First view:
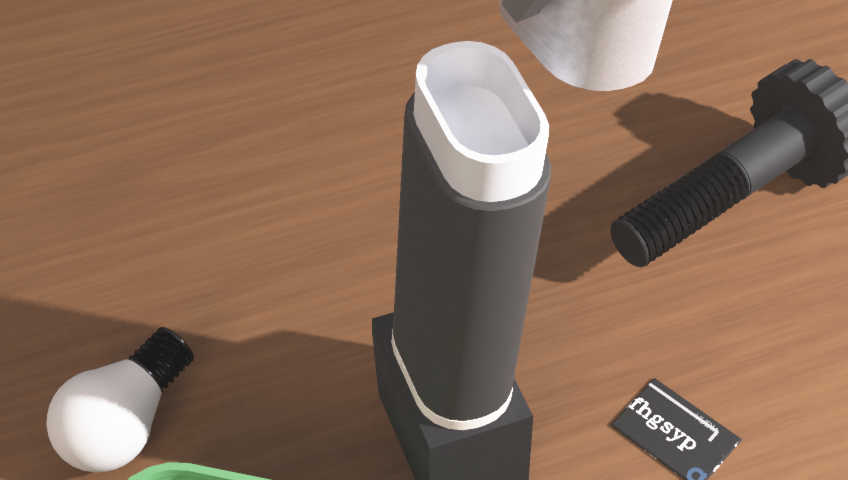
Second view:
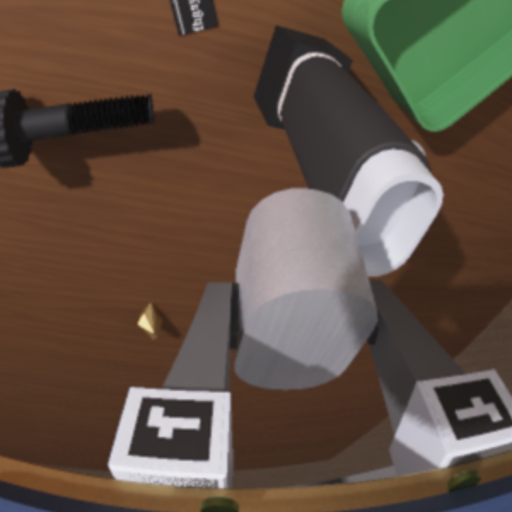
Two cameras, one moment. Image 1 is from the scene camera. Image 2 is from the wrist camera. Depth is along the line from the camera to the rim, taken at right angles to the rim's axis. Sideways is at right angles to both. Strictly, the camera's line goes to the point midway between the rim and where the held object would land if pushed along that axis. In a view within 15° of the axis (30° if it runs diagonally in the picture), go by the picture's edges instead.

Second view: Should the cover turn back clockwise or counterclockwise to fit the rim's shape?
clockwise
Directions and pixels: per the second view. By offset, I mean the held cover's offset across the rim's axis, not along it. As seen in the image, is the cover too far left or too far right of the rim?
Too far left
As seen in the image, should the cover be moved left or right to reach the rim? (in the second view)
Right
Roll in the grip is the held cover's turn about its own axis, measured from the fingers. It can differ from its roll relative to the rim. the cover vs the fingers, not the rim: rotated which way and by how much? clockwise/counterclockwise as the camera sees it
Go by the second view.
clockwise, 9°
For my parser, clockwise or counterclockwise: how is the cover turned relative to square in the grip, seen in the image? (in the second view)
clockwise
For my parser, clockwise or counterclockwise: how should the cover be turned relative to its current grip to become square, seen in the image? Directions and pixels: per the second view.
counterclockwise
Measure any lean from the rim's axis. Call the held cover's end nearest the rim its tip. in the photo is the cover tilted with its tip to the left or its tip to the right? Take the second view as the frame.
right
